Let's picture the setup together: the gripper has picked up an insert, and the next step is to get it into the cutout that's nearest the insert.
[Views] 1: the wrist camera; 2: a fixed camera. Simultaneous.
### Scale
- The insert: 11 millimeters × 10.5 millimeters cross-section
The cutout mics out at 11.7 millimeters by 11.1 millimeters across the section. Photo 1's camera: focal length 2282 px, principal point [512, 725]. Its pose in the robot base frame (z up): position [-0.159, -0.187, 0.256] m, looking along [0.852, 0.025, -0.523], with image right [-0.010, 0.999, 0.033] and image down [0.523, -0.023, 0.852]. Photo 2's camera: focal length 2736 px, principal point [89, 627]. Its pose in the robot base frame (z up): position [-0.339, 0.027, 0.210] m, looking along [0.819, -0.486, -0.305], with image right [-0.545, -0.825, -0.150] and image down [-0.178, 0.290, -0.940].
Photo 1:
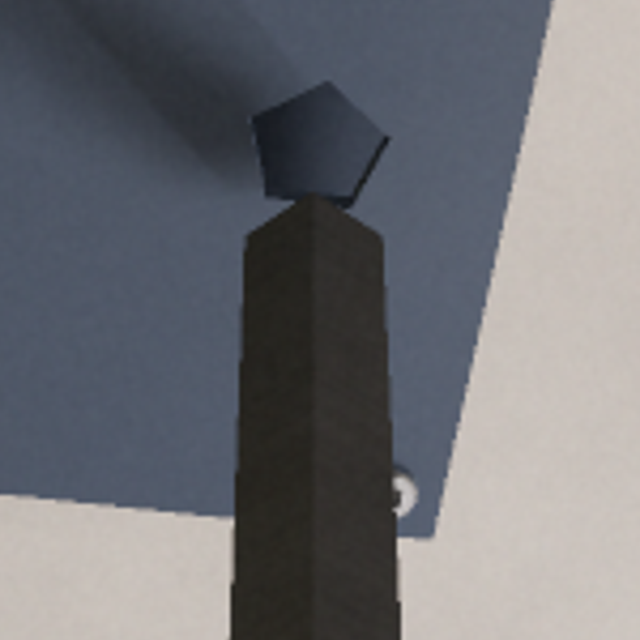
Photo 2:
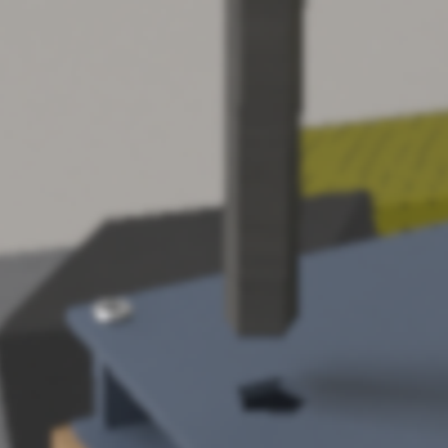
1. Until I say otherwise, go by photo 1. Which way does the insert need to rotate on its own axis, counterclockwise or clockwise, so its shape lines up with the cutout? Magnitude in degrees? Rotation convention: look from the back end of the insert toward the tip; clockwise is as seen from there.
10 deg clockwise

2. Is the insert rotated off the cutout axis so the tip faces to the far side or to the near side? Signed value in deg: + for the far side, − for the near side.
-1

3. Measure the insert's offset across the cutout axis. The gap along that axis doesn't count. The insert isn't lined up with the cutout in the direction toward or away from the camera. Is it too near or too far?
Too far

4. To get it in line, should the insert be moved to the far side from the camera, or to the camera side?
To the camera side, 4 mm.

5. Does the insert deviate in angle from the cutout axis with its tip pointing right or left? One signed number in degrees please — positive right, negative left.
+2

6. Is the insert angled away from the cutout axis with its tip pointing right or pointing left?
Right

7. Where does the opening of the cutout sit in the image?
[317, 149]

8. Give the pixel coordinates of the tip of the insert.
[314, 250]

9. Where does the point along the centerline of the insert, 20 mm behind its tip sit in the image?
[315, 391]

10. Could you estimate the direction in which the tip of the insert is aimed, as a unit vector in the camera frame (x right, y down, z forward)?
[-0.07, -0.67, 0.74]

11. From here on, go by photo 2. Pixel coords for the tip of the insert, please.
[260, 326]

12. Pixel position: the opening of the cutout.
[273, 396]

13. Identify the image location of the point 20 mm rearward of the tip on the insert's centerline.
[262, 197]

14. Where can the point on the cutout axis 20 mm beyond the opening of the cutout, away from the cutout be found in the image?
[274, 272]

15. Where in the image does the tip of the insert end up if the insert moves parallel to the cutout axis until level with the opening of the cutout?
[260, 383]

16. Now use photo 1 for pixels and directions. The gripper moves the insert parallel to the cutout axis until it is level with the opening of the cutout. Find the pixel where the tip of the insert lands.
[310, 194]

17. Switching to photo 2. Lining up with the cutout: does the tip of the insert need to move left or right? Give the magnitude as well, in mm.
2 mm right

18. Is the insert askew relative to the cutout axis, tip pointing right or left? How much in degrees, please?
1 deg left
